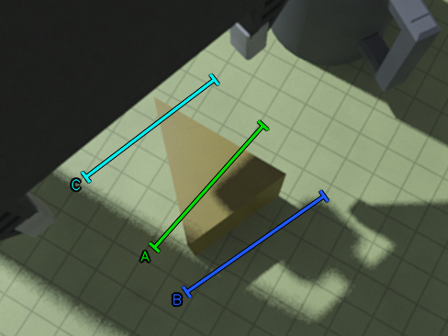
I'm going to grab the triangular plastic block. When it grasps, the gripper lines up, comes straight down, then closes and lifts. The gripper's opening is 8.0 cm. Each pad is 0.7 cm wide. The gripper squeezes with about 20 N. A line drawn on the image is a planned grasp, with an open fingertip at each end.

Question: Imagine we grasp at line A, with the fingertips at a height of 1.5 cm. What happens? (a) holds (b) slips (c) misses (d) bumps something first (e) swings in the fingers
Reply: a
